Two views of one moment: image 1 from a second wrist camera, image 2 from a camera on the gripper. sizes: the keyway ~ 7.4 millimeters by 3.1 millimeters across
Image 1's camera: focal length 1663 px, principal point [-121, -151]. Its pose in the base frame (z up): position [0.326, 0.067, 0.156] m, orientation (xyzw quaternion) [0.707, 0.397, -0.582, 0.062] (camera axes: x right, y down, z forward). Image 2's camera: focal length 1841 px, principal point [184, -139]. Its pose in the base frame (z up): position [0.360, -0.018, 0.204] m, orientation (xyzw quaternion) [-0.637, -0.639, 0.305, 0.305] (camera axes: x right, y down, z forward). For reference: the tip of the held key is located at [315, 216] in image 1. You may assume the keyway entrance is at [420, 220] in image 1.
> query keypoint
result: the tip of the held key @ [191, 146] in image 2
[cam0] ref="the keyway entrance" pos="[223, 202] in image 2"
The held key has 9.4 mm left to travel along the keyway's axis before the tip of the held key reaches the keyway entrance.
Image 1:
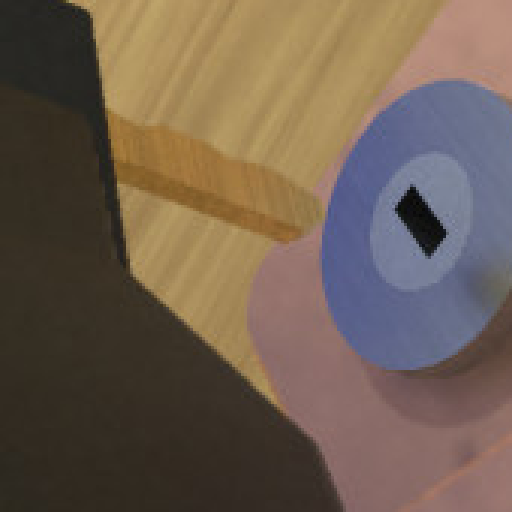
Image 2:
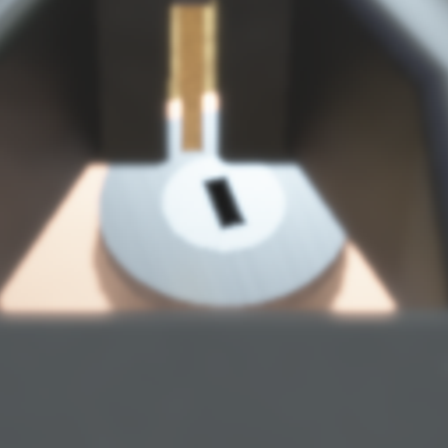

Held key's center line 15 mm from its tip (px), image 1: [177, 163]
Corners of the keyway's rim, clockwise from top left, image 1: [412, 183], [448, 233], [428, 259], [393, 209]
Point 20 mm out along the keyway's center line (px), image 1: [241, 150]
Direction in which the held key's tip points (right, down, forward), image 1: [0.87, 0.37, 0.31]
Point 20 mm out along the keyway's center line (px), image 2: [226, 68]
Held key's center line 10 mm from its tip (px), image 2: [191, 77]
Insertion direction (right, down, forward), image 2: [0.00, 0.78, 0.63]
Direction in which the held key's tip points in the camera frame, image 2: [0.00, 0.78, 0.63]
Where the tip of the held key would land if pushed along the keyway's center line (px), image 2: [191, 207]
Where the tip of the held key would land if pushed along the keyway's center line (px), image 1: [397, 248]
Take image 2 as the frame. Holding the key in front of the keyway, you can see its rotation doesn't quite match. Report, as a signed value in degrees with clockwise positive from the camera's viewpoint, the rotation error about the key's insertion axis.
+16 degrees
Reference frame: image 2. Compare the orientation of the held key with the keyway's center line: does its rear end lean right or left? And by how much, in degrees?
0°
